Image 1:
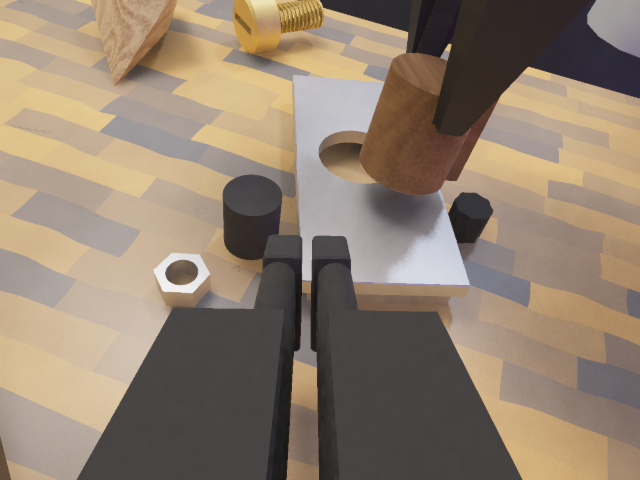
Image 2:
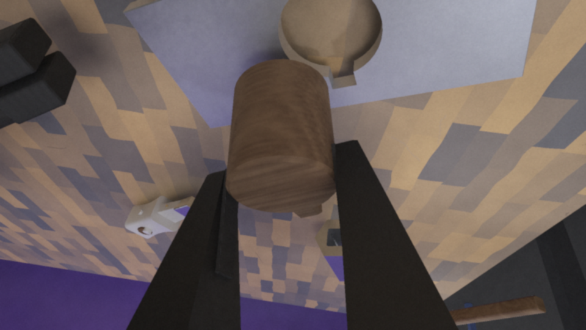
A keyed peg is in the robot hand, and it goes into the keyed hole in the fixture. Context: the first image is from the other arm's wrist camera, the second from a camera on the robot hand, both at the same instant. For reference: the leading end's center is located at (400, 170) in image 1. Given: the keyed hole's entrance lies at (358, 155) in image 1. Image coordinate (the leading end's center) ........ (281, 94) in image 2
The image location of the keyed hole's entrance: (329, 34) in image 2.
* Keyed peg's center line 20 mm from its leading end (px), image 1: (419, 124)
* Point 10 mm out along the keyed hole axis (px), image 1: (363, 136)
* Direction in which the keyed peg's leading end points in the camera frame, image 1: [-0.24, 0.73, 0.64]
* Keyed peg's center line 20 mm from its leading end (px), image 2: (282, 139)
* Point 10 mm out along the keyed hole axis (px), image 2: (326, 52)
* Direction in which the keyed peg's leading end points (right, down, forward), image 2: [-0.03, -0.84, 0.54]
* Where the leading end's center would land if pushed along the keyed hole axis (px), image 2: (286, 75)
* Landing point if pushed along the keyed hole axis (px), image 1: (393, 190)
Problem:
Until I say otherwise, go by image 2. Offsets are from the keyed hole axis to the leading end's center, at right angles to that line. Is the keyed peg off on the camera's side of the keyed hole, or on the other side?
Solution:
the other side
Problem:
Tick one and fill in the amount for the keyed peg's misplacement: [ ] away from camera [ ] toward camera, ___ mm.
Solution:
Away from camera, 19.9 mm
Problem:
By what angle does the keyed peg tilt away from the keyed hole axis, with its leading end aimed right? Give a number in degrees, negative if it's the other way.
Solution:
-10
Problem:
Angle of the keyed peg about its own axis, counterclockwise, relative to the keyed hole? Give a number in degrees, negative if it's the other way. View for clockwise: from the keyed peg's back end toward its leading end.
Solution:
+4
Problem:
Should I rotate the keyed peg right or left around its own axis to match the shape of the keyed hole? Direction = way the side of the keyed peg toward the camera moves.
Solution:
Right
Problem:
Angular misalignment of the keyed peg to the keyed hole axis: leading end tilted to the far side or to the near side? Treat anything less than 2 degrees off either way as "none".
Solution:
Near side
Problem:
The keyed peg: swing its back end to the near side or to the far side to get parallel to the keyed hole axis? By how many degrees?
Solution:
3 degrees to the near side
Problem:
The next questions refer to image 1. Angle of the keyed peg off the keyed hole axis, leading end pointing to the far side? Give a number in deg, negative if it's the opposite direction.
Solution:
-9
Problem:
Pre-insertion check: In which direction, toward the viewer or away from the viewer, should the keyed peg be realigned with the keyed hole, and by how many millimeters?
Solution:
Away from the viewer, 15.4 mm
